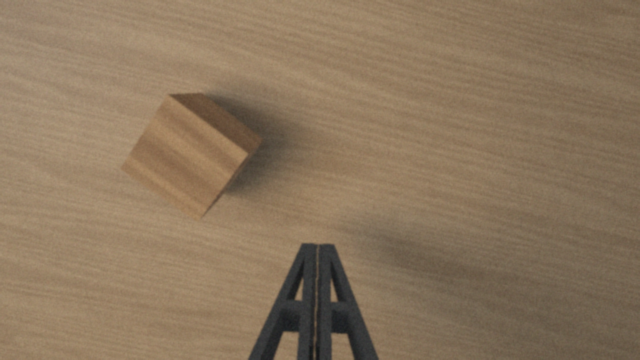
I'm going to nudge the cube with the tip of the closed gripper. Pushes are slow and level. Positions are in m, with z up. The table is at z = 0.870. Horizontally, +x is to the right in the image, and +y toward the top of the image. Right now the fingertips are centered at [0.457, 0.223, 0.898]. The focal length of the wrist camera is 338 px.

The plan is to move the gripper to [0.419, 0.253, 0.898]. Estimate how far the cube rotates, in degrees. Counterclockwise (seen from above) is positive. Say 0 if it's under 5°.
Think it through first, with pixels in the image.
The push goes from [317, 250] to [211, 175].
In the image, it goes mostly left.
The center of mass is at [199, 152]. Projected to the push's height, it's at [188, 159].
The push's line passes through the center of mass.
Pushing left, through the center of mass, slides it with almost no turn.
Answer: 0

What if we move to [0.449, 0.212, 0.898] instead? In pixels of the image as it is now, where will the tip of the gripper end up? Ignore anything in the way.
[298, 276]
